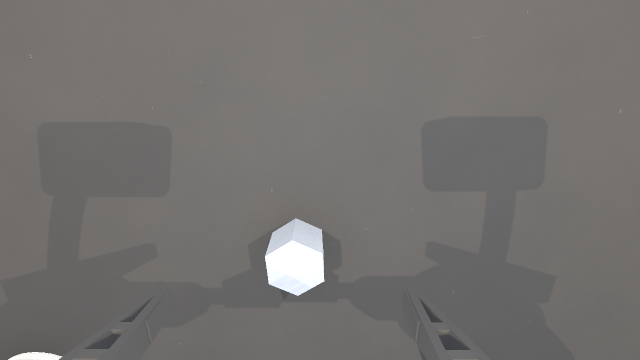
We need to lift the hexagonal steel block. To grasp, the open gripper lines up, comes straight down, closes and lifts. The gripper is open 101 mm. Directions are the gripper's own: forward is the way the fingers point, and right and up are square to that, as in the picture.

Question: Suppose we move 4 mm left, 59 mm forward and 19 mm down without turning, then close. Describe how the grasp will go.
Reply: It's held firmly, and lifts cleanly.

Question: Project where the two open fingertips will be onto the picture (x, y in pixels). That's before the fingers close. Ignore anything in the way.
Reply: (215, 256) and (368, 256)

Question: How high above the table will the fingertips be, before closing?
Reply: 21 mm
